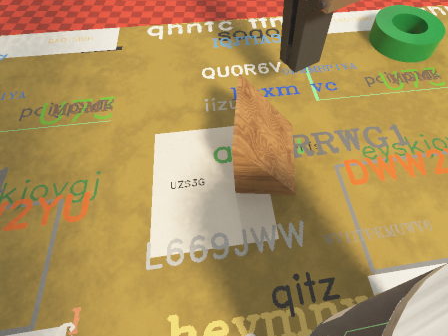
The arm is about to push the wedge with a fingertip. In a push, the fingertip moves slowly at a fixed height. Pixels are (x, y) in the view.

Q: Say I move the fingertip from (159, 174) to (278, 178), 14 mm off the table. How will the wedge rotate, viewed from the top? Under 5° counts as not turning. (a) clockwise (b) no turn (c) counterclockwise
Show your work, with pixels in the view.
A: In the view, it goes mostly right.
The center of mass is at (258, 142).
The push's line passes below the center of mass.
Pushing right, below the center of mass, turns it counterclockwise.
Answer: c
